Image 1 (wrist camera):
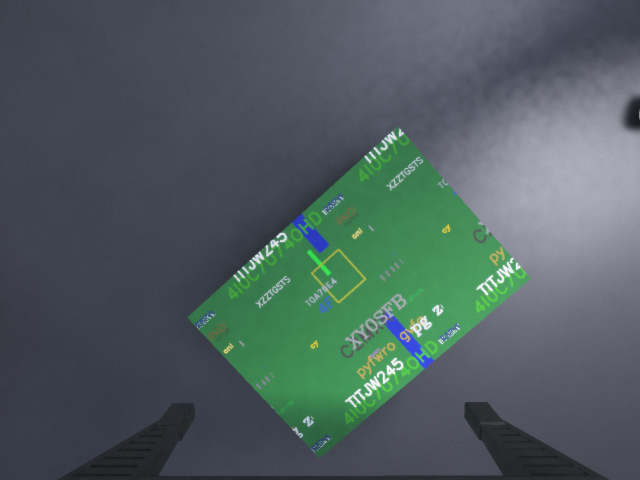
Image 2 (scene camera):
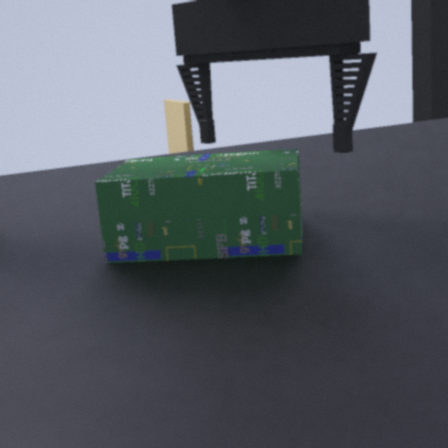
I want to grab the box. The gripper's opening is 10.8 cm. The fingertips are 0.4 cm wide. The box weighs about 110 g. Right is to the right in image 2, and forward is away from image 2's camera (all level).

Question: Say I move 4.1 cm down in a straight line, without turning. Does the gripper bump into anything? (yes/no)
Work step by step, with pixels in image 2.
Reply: Path of the gripper's tip: (269, 147) to (273, 210)
Height above the table: 5.2 cm to 1.1 cm
Nothing is in the way.
Answer: no
